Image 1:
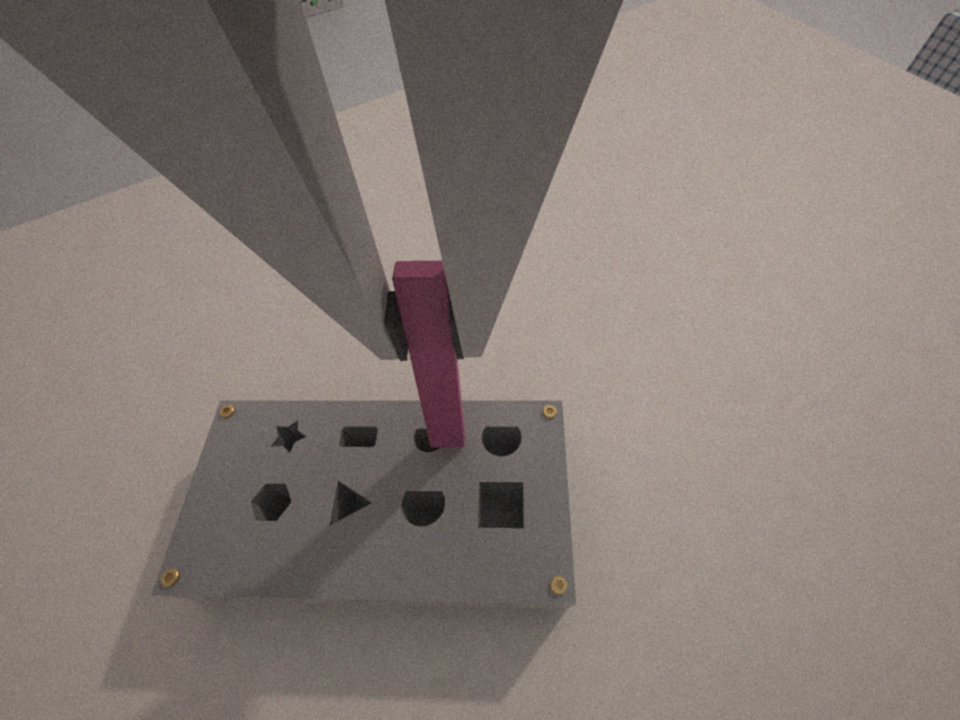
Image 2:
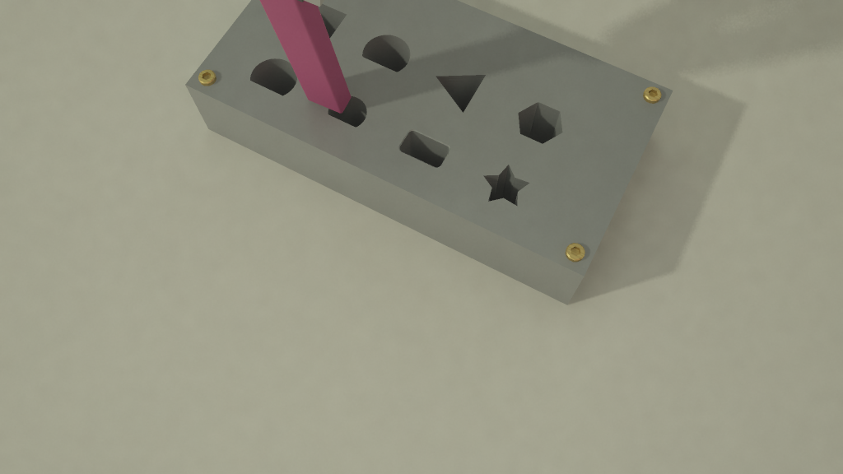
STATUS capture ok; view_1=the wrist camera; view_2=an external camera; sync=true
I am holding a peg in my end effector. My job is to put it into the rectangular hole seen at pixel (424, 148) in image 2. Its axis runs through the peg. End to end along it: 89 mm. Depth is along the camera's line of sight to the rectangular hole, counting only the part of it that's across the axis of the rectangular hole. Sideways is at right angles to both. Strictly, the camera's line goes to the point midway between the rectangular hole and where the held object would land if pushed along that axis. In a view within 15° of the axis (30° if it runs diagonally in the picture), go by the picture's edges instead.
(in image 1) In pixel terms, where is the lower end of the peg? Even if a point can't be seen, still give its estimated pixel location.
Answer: x=447, y=440
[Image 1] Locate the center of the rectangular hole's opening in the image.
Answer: x=358, y=436
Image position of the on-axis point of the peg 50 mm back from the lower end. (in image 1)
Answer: x=435, y=364
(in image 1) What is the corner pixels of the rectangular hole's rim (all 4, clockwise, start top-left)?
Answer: x=342, y=426, x=377, y=426, x=374, y=447, x=338, y=446
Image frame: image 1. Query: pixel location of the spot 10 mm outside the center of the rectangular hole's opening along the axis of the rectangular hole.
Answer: x=350, y=426
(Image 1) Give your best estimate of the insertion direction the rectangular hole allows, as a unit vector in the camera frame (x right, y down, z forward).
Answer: [0.04, 0.51, 0.86]
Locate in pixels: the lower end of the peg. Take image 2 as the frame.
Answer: x=329, y=98
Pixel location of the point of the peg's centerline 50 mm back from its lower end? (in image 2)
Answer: x=291, y=8
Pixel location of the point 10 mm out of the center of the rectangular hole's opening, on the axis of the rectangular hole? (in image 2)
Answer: x=424, y=132
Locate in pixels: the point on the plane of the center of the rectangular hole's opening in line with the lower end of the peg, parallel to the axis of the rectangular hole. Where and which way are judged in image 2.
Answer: x=330, y=99
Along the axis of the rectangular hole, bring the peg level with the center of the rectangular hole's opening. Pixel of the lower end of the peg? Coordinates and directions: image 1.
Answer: x=448, y=440
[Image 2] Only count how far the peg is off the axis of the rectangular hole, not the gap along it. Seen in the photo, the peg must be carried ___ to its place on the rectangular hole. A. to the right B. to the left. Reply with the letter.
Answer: A
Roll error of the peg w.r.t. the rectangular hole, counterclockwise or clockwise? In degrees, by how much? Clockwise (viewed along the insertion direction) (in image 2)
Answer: counterclockwise, 1.6°
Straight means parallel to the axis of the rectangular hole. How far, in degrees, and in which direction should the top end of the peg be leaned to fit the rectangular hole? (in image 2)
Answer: 5.3° to the right
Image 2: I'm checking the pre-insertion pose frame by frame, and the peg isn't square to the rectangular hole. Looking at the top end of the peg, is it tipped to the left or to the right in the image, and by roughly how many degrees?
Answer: To the left, about 5.3°
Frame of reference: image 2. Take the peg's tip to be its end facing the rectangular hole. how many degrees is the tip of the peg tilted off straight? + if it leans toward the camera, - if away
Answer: -4.2°
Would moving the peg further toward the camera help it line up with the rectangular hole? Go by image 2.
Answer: Yes
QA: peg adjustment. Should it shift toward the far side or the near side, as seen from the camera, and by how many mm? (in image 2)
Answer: Near side, 22.5 mm
